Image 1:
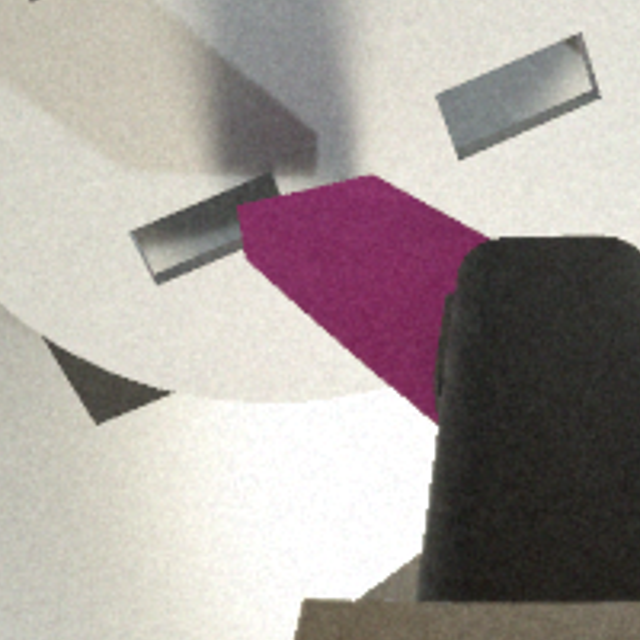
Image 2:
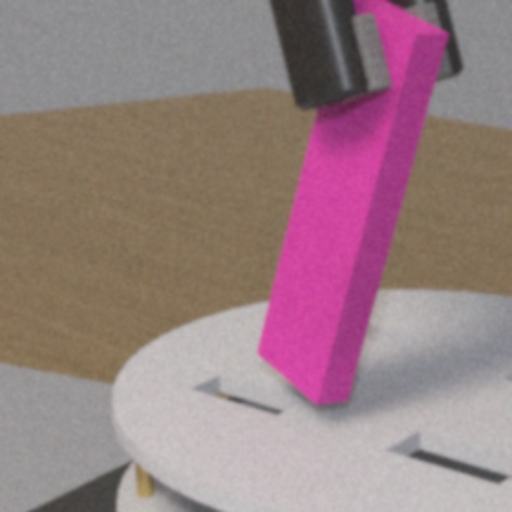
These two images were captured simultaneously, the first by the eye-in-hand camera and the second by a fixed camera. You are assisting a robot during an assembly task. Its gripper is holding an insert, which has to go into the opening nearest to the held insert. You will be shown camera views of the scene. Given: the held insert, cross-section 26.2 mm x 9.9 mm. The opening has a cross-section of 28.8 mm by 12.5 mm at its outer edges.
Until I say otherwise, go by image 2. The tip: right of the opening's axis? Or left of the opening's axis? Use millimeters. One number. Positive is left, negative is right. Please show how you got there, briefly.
Tip at (301,376), opening at (247,394)
Gap along the axis ≈ 9.5 mm
Pushed straight in, it lands at (302,411)
Its miss has a component of 54.0 px right
Scale that way ≈ 3.88 px/mm
Offset = 54.0 / 3.88 = 13.9 mm
So: -13.9
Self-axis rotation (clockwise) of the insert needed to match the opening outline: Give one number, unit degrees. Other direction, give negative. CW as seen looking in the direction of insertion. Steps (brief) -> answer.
Across its tip, its midline runs from (285,378) to (316,374)
Matched to the opening, that would run from (289,381) to (312,372)
So it's rolled about 16° clockwise
So: -16
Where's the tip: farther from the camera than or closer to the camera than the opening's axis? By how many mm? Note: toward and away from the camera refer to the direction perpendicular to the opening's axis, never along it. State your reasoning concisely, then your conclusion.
Image 2: tip at (301,376), opening at (247,394)
Image 1: tip at (309,215), opening at (212,229)
Let g be the gap along the axis, d the offset away from image 2's camera, and s the offset to the right in image 2
s ≈ 13.9 mm
In image 2 it looks 4.5 mm out along the axis: 0.92 g + 0.38 d - 0.01 s = 4.5
In image 1 it looks 1.5 mm out along the axis: 0.46 g - 0.59 d - 0.67 s = 1.5
Solving: g = 9.5 mm, d = -10.9 mm
So: 10.9 mm closer
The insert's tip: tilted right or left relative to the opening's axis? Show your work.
Tip at (301,376)
50 mm back along its center line: (347,201)
If it were straight, that would be at (297,190)
The difference has a component of 49.2 px right
At about 4.11 px/mm, that's 49.2 / 4.11 = 12.0 mm
Its back end leans asin(12.0 / 50) = 14° that way, so its tip points left
So: left
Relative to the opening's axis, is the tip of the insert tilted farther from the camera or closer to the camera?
farther
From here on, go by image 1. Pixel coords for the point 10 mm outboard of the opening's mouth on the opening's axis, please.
(218,254)
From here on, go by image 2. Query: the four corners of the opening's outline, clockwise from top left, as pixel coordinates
(190,389), (219,375), (306,400), (277,415)
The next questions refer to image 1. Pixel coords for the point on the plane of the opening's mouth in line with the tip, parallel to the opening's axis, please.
(300,193)
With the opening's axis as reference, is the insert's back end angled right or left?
right
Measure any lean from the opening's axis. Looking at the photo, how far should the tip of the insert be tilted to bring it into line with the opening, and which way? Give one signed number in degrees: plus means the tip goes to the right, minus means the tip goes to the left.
14°
